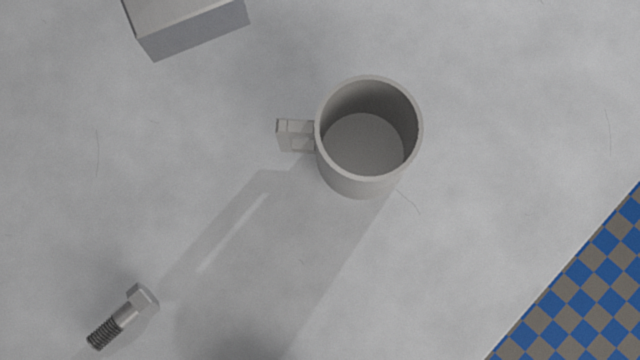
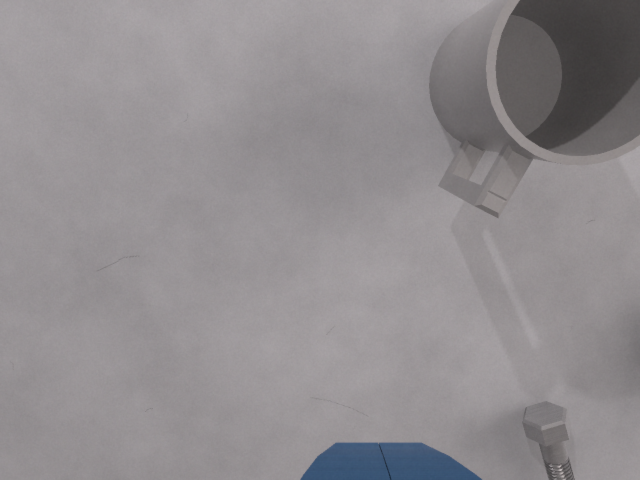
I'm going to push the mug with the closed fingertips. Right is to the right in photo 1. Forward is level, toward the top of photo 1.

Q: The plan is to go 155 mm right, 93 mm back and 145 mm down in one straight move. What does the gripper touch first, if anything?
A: The mug
